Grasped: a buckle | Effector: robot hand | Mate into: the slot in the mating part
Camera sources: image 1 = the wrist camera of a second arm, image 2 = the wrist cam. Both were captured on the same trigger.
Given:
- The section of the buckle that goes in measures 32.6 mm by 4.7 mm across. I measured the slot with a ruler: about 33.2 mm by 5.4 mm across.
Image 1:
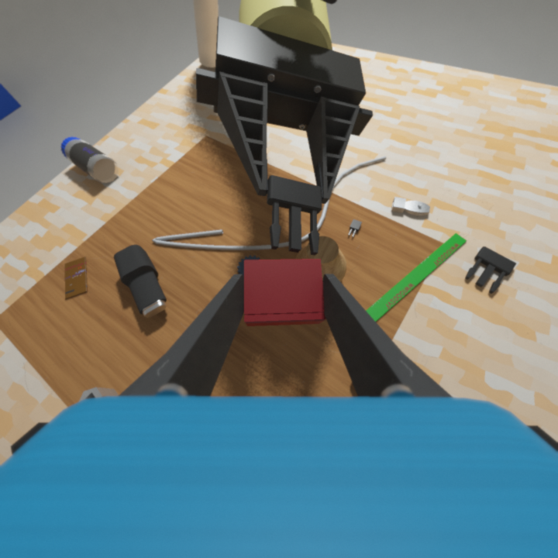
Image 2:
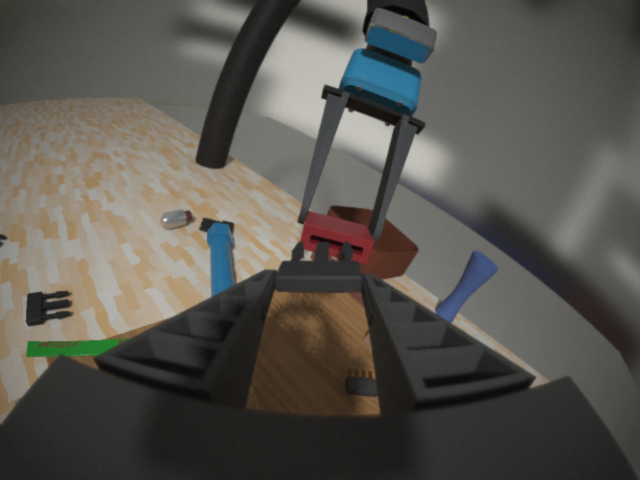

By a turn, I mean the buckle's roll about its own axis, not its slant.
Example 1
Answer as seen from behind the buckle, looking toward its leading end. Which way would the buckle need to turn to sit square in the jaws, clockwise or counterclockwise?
Clockwise
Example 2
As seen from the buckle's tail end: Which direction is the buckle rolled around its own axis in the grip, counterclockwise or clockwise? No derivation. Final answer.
Counterclockwise
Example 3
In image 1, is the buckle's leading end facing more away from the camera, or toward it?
Toward
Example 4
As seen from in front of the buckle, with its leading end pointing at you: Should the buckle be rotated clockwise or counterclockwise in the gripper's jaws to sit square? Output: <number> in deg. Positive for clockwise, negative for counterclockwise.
-4
